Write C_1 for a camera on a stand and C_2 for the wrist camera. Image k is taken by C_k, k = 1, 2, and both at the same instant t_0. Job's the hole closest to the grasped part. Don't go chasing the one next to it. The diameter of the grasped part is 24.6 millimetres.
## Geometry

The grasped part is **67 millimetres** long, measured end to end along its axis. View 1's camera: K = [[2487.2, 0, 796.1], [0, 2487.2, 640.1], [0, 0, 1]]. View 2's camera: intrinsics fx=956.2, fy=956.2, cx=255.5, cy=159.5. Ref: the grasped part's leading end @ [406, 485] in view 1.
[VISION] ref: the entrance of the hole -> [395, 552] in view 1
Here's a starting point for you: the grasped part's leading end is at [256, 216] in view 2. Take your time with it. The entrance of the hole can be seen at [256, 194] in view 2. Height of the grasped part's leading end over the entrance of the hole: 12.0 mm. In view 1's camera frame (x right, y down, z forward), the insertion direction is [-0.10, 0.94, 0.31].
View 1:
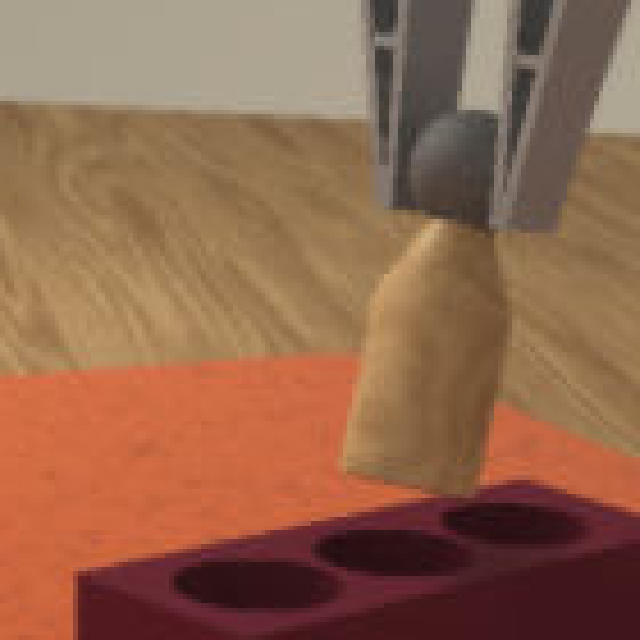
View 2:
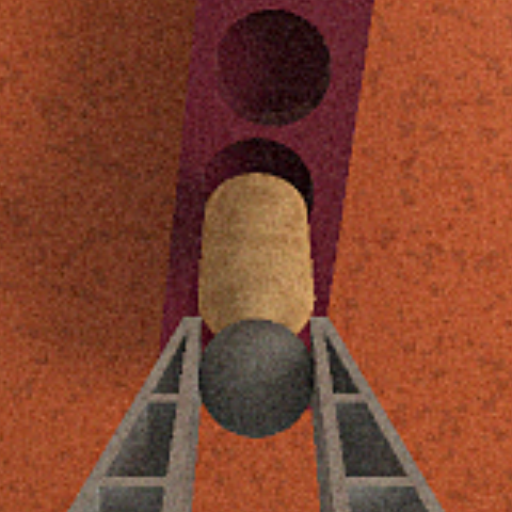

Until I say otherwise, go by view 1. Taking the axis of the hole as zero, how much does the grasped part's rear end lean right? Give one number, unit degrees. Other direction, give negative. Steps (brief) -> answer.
Leading end at [406, 485]
50 mm back along its center line: [465, 208]
If it were straight, that would be at [421, 204]
The difference has a component of 44.7 px right
At about 5.81 px/mm, that's 44.7 / 5.81 = 7.7 mm
Its rear end leans asin(7.7 / 50) = 9° that way, so its leading end points left
=> 9
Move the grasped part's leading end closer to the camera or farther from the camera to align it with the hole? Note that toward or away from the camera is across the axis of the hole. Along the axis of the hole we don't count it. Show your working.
View 1: leading end at [406, 485], hole at [395, 552]
View 2: leading end at [256, 216], hole at [256, 194]
Let g be the gap along the axis, d the offset away from view 1's camera, and s the offset to the right in view 1
s ≈ 1.4 mm
In view 1 it looks 12.1 mm out along the axis: 0.96 g + 0.29 d = 12.1
In view 2 it looks 5.4 mm out along the axis: 0.26 g + 0.73 d + 0.63 s = 5.4
Solving: g = 12.0 mm, d = 1.9 mm
=> Closer
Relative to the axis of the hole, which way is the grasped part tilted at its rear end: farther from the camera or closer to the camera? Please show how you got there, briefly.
If it were straight, the grasped part would be seen about 75° from end-on
It's seen about 88° from end-on
Its rear end leans 88 - 75 = 13° farther from the camera, so its leading end points closer to the camera
=> Farther
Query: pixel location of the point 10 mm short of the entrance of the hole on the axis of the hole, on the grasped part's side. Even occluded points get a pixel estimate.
[397, 498]
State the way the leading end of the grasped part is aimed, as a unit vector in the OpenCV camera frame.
[-0.22, 0.97, 0.06]
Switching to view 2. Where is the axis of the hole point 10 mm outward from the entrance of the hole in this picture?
[256, 204]
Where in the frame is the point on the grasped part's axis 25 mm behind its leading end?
[256, 278]
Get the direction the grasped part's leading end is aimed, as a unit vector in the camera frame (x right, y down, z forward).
[0.00, -0.49, 0.87]
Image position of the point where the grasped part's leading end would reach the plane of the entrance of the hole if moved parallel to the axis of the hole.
[256, 203]
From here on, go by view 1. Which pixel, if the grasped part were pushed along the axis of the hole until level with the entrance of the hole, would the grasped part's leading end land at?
[403, 550]
